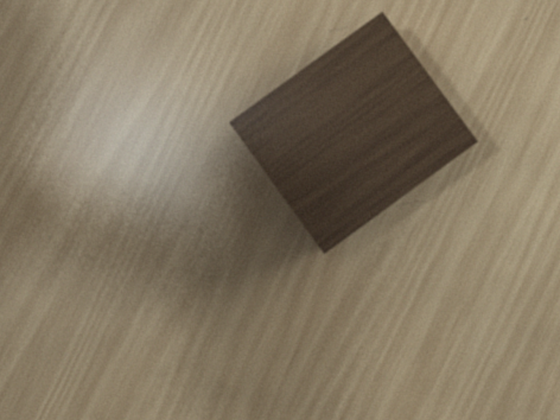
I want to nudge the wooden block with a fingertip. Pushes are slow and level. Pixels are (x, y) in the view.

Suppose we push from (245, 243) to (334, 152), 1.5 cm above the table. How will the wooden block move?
It slides along with almost no turn.
